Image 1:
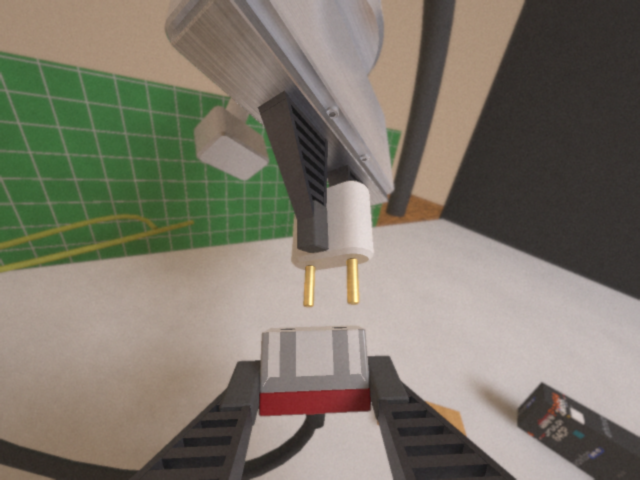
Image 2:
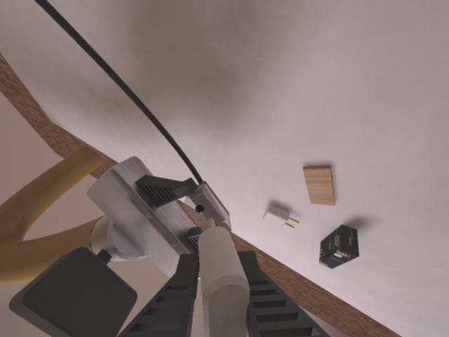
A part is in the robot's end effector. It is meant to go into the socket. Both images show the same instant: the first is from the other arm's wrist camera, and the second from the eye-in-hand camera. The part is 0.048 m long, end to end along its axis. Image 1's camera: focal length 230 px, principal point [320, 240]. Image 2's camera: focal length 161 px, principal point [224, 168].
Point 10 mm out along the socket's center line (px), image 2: [207, 228]
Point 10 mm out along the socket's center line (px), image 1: [313, 300]
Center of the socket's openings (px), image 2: [208, 219]
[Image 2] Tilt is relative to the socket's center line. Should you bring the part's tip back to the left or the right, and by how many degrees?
The right, 8°
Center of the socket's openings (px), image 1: [313, 328]
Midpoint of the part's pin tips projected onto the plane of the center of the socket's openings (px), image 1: [330, 328]
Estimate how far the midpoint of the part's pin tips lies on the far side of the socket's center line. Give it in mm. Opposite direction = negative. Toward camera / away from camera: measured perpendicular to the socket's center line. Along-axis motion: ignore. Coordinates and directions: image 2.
+5.9
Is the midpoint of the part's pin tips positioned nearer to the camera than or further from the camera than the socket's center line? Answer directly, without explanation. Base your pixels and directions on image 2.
Further
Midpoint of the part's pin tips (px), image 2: [210, 234]
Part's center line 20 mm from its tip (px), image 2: [215, 259]
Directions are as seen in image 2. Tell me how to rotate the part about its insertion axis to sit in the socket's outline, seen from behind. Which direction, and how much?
Counterclockwise, 33 degrees
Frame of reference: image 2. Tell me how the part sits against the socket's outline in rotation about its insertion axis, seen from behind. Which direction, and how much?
Clockwise, 33 degrees
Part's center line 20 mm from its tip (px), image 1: [330, 254]
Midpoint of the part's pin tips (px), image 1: [329, 305]
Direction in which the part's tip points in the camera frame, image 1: [-0.03, 0.91, -0.40]
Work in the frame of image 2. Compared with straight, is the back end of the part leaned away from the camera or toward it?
Toward the camera
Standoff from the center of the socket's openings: 7.9 mm
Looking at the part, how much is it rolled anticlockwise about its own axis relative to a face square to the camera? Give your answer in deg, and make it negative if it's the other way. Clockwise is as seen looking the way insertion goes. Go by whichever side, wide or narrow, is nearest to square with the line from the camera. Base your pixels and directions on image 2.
-8
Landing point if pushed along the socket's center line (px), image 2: [211, 227]
